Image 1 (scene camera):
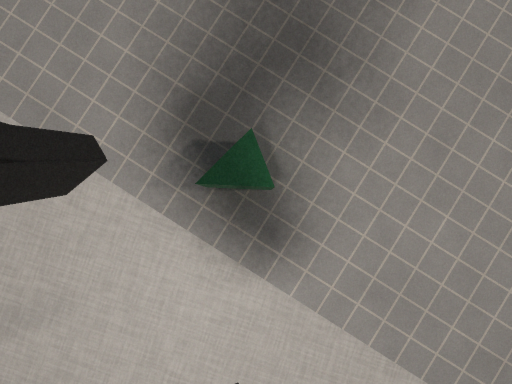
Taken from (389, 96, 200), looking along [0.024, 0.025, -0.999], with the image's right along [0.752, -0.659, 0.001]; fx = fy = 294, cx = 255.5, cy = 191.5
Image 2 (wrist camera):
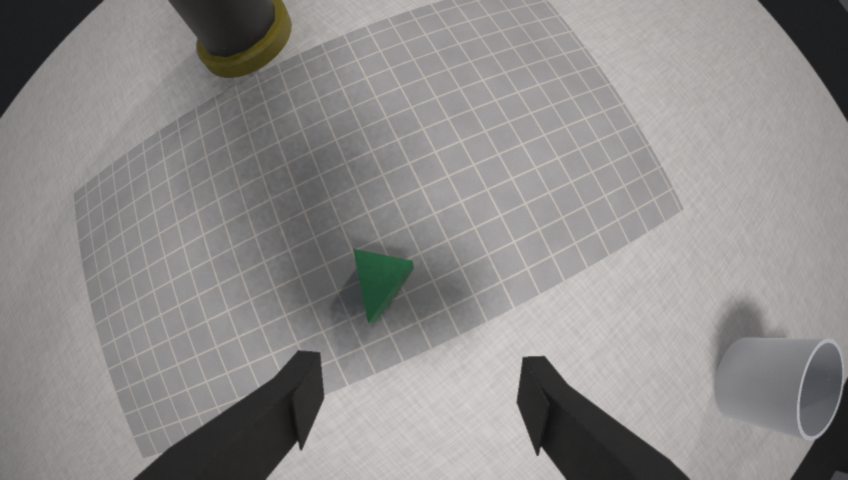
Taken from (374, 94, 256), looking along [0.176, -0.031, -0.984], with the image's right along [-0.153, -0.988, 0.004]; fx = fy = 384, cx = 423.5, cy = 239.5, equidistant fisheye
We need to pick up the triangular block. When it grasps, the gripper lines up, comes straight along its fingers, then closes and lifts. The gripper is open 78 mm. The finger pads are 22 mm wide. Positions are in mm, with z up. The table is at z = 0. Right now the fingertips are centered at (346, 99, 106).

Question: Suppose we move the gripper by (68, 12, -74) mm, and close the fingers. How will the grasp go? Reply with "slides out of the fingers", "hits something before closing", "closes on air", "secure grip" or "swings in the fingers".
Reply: secure grip

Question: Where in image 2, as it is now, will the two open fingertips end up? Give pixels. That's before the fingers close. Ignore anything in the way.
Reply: (320, 245) and (449, 248)

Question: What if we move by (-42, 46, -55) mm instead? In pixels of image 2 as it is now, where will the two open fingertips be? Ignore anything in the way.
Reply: (282, 436) and (420, 448)

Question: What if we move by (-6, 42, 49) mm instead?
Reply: (166, 421) and (414, 457)

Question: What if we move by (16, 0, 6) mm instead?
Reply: (312, 337) and (516, 342)

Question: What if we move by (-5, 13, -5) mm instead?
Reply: (299, 387) and (487, 395)
